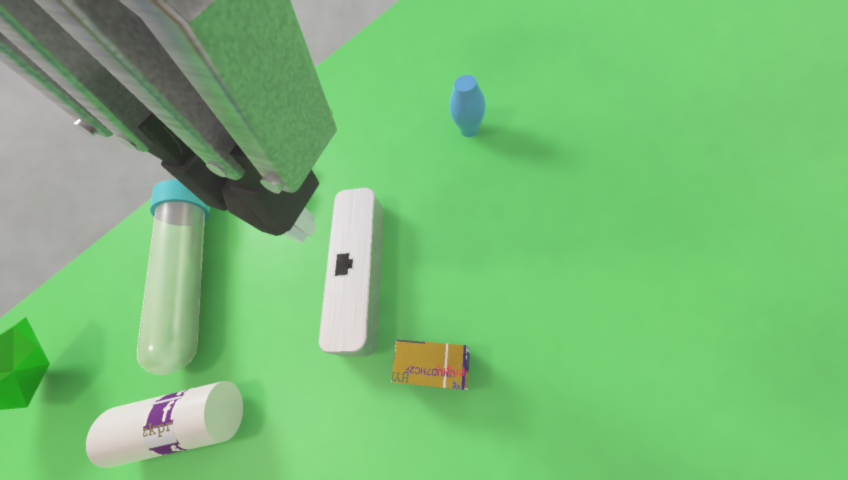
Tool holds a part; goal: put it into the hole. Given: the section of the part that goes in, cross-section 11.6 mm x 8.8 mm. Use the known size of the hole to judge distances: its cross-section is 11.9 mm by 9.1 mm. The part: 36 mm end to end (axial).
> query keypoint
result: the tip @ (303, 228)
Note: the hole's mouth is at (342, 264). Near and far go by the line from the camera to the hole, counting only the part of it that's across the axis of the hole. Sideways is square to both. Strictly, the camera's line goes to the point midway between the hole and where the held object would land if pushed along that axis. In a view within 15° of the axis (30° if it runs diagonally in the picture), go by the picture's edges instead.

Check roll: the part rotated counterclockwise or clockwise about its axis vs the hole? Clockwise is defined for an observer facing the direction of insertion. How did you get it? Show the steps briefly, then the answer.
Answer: Across its tip, its midline runs from (296, 241) to (309, 215)
Matched to the hole, that would run from (301, 241) to (305, 215)
So it's rolled about 21° clockwise
Answer: clockwise
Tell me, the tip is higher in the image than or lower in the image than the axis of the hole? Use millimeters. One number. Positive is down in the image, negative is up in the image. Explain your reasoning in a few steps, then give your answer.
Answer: Tip at (303, 228), hole at (342, 264)
Gap along the axis ≈ 41.8 mm
Pushed straight in, it lands at (344, 264)
Its miss has a component of 1.7 px up in the image
Scale that way ≈ 2.02 px/mm
Offset = 1.7 / 2.02 = 0.8 mm
Answer: -0.8
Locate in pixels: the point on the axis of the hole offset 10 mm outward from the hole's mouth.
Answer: (333, 257)
